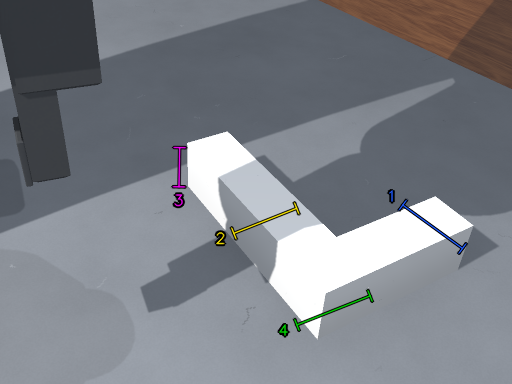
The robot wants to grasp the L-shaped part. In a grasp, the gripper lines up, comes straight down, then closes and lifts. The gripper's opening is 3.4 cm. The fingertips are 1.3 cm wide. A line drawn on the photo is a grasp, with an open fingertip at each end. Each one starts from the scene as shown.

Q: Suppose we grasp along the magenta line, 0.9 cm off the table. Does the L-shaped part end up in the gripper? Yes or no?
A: No

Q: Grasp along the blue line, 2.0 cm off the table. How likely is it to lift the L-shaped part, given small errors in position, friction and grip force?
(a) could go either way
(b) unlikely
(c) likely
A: c
